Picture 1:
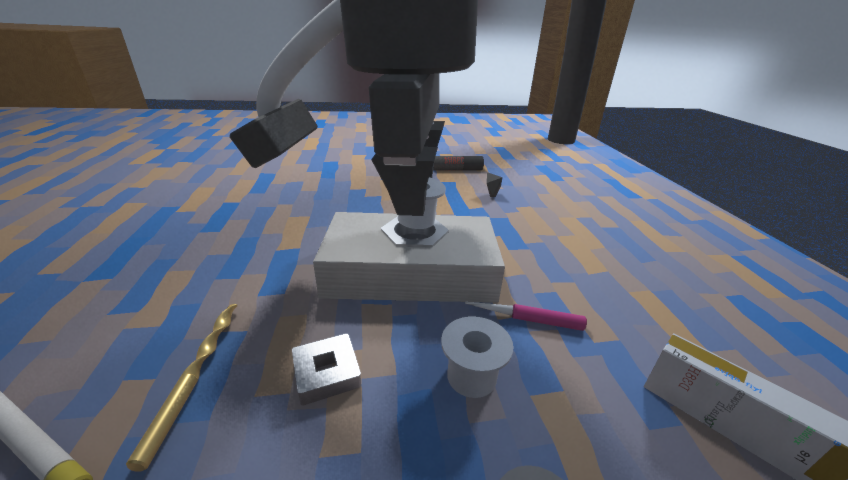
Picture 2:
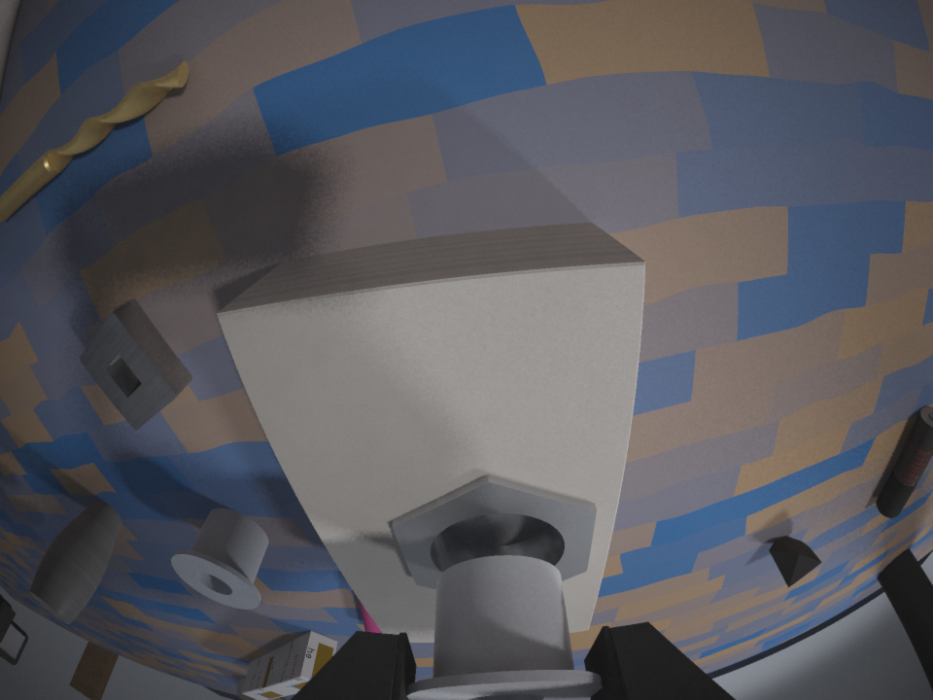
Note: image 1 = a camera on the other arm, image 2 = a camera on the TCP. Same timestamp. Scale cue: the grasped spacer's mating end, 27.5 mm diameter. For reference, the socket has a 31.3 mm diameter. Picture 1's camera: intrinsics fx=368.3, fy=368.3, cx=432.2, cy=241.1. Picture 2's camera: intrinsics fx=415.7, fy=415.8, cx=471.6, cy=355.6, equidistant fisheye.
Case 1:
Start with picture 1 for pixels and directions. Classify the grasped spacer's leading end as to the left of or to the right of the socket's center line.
right
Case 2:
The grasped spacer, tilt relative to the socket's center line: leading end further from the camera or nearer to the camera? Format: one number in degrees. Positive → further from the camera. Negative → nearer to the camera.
0
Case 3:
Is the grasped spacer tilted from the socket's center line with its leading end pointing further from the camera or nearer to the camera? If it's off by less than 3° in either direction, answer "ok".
ok
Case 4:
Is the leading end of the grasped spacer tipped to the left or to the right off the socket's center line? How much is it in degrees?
4° left
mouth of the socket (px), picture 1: [415, 228]
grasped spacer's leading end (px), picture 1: [416, 219]
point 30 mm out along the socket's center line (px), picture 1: [415, 191]
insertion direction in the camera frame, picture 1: [-0.05, 0.85, 0.52]
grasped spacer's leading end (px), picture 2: [499, 584]
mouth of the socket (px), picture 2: [497, 554]
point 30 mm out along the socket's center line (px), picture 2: [504, 675]
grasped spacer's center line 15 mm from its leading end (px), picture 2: [502, 646]
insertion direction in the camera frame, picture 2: [0.00, -0.48, 0.88]
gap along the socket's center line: 7.9 mm
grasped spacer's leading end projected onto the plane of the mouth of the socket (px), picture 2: [497, 556]
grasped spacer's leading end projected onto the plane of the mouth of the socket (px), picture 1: [415, 228]
